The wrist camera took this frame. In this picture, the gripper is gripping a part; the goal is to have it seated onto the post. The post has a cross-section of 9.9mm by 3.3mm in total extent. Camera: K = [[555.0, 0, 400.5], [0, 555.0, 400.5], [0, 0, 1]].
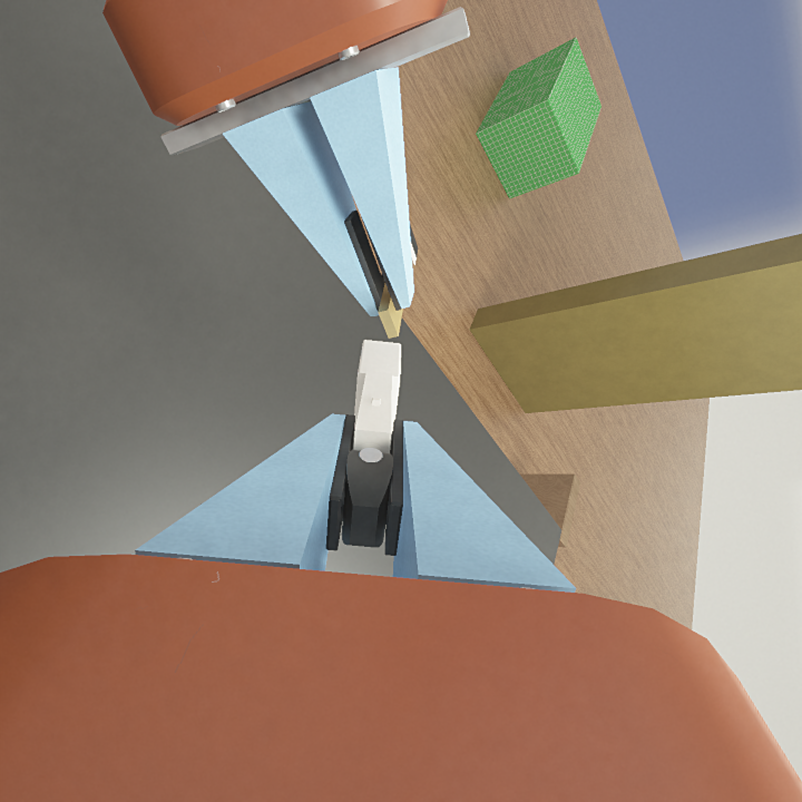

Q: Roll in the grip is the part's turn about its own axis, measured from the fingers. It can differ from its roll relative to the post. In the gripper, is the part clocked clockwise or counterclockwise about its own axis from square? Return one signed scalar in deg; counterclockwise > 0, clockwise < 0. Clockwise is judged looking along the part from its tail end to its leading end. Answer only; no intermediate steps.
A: 0
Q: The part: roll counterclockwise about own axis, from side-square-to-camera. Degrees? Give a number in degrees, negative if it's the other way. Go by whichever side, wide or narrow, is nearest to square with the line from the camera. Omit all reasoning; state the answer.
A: 0
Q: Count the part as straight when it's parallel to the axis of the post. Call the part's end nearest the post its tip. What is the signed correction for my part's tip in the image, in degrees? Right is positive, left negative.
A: 3°
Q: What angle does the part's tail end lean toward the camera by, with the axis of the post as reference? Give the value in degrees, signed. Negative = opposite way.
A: 8
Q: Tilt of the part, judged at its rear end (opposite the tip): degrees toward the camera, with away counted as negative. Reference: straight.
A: 8°
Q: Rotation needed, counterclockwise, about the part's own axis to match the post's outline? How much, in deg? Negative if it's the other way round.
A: 25
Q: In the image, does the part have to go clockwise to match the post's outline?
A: No.
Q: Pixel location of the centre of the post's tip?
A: (388, 324)
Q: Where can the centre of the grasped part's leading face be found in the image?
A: (379, 368)
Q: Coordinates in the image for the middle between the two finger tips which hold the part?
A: (372, 439)
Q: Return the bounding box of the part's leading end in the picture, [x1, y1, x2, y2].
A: [358, 339, 401, 395]
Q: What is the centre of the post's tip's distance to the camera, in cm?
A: 17.7 cm
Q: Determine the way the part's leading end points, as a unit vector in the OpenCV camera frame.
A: [0.02, -0.53, 0.85]
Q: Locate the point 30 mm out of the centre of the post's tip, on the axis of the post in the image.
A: (377, 381)
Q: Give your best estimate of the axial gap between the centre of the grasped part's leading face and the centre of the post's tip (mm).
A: 24 mm
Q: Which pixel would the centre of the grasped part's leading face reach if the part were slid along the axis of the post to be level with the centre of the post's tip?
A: (388, 324)
